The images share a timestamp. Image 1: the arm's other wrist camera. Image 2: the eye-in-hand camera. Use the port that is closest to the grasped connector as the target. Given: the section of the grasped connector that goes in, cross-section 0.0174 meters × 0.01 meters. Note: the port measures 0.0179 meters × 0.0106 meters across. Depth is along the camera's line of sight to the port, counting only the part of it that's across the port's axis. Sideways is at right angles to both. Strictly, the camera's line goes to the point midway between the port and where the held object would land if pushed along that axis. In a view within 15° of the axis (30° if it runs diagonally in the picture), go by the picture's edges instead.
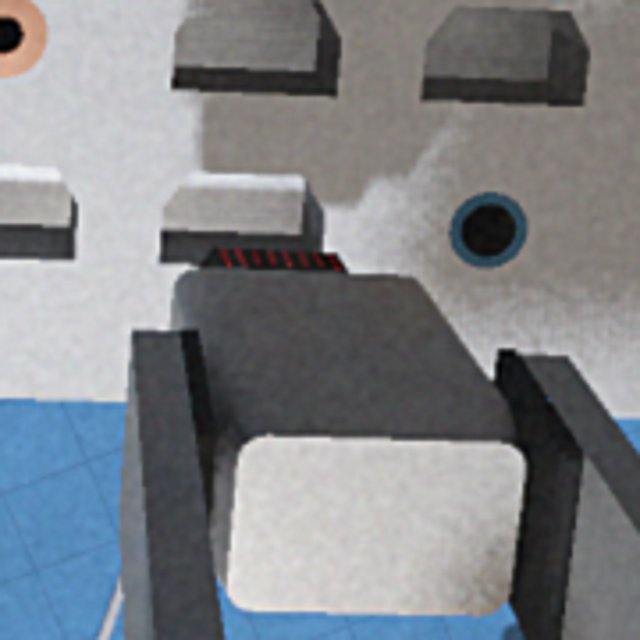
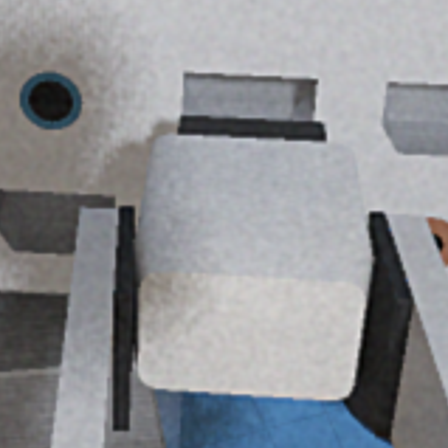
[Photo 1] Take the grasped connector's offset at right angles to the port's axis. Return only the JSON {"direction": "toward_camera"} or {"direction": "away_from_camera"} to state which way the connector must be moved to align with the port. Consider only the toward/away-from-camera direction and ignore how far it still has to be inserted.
{"direction": "toward_camera"}
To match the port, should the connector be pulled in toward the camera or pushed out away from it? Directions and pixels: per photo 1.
Pulled in
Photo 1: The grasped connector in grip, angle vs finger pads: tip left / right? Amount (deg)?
Left, 4 degrees
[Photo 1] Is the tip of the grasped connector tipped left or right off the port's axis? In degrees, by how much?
0 degrees
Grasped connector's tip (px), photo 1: [270, 297]
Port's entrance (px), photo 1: [243, 221]
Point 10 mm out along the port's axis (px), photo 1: [261, 257]
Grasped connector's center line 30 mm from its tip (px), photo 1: [347, 465]
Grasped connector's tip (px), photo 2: [249, 154]
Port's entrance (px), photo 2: [247, 111]
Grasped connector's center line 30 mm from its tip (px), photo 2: [248, 290]
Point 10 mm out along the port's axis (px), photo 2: [247, 144]
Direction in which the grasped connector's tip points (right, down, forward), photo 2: [0.09, -0.51, 0.86]
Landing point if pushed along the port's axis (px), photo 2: [249, 100]
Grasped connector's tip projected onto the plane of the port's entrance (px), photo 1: [241, 235]
